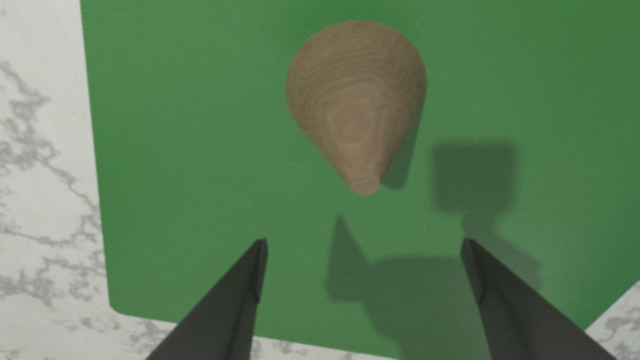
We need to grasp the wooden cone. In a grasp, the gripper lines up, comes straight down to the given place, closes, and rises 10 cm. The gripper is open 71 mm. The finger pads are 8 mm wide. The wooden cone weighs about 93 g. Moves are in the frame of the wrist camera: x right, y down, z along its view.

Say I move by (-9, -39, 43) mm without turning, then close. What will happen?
It's held firmly, and lifts cleanly.

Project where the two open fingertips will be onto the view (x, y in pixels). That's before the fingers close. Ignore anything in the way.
(259, 148) and (410, 147)

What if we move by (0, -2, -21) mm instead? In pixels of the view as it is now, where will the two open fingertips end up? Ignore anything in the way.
(259, 250) and (484, 250)

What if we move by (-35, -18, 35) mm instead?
(200, 194) and (356, 193)

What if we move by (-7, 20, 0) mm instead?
(247, 298) and (441, 299)
